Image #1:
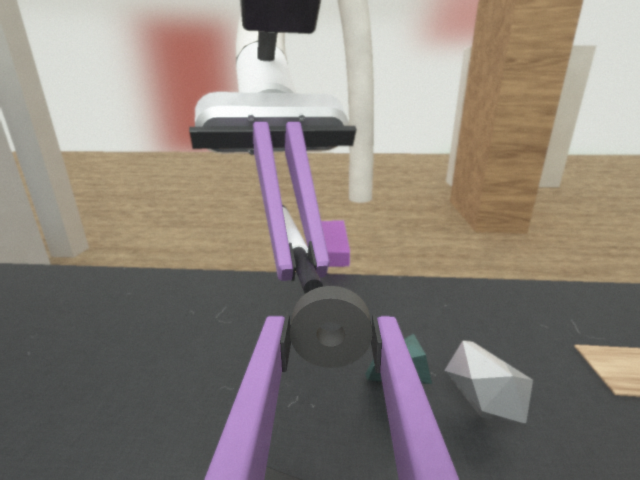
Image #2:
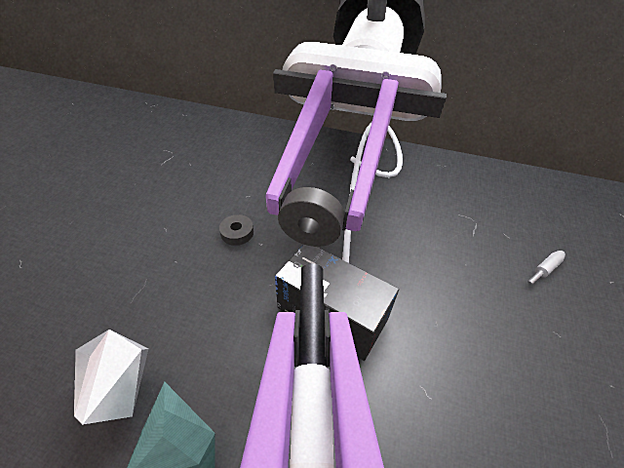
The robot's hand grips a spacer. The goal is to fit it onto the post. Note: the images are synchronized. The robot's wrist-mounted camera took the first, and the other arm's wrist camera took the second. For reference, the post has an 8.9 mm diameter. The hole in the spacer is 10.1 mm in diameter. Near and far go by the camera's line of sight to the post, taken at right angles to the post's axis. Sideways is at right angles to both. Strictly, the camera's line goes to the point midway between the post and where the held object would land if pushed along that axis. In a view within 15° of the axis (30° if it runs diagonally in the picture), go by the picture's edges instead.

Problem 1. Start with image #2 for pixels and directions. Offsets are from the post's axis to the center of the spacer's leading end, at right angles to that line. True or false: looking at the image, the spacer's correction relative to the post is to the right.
True

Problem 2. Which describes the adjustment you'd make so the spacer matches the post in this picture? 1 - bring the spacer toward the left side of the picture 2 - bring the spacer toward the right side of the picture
2

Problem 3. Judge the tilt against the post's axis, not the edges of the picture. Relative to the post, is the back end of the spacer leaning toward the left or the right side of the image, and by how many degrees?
Toward the right side, 15 degrees

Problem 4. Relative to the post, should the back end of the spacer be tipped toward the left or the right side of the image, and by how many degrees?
Toward the left side, 15 degrees
